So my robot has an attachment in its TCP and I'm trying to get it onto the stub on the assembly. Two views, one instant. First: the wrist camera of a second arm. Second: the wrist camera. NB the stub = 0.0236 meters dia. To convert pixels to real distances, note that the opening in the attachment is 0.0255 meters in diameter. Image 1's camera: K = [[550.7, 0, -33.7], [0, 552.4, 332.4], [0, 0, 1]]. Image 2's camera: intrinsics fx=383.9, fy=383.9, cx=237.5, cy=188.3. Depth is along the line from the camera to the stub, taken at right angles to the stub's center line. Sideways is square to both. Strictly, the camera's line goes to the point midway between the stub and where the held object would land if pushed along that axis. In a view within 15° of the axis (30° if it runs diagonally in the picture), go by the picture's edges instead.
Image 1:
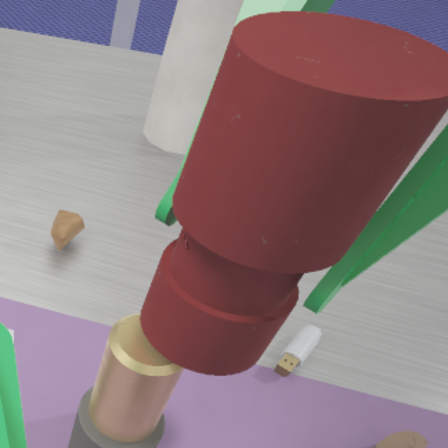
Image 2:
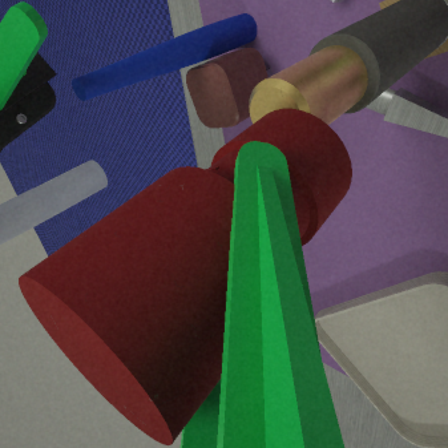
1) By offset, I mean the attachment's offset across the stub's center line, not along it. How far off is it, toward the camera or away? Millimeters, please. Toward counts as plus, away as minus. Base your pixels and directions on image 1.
-9.9 mm

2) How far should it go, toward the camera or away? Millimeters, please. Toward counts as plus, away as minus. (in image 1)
+9.9 mm

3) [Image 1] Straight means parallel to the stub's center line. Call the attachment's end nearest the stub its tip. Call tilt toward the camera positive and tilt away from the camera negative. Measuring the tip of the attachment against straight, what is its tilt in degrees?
+3°

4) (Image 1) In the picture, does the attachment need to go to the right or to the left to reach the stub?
It needs to go to the left.

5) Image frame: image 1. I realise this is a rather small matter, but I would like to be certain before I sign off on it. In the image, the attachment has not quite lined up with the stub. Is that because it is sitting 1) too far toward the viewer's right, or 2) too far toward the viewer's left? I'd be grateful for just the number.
1
